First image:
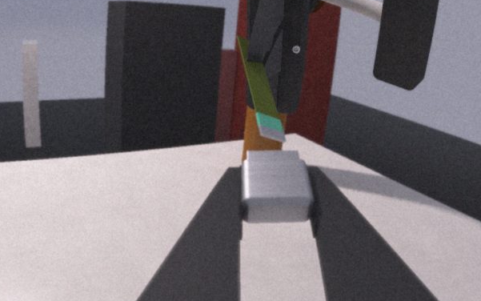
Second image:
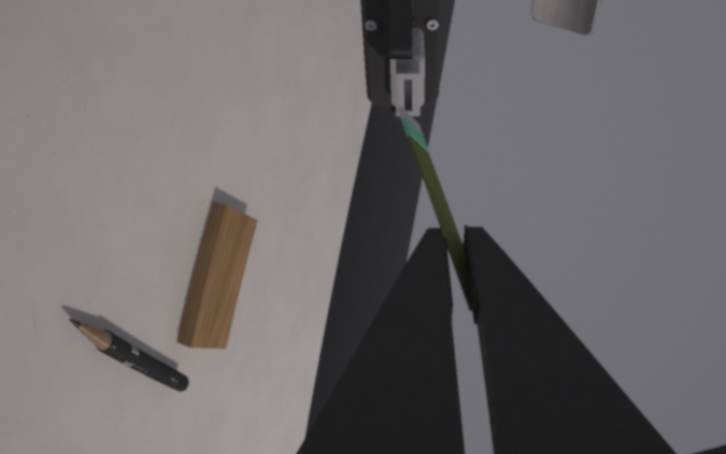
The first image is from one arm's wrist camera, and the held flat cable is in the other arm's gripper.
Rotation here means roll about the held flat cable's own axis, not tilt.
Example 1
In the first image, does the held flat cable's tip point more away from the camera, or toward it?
Toward
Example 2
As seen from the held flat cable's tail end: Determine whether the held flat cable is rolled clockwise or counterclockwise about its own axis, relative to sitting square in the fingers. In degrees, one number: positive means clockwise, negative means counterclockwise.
-30
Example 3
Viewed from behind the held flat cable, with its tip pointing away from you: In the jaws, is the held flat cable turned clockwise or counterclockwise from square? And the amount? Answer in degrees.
Counterclockwise, 30°
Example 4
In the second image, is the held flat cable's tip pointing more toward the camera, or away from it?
Away
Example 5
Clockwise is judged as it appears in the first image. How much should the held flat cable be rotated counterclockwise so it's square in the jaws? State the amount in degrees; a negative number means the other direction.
30
